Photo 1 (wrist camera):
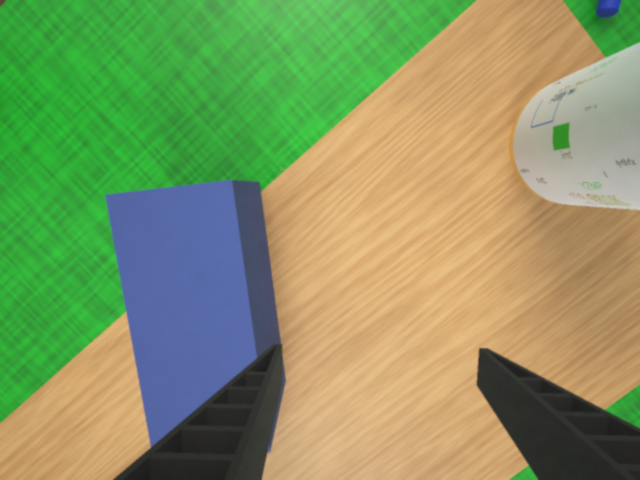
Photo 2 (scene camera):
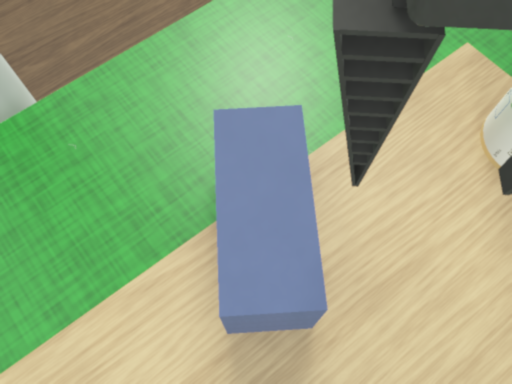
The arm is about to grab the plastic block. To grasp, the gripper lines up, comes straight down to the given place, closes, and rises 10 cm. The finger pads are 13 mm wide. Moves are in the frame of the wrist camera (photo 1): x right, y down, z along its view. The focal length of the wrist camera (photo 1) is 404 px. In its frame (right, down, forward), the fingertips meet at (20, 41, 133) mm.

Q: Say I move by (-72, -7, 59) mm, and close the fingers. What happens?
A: It's held firmly, and lifts cleanly.

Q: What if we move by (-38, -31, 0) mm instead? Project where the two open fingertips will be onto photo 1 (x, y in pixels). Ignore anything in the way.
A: (168, 268) and (362, 271)

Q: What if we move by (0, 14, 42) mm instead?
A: (291, 366) and (439, 369)
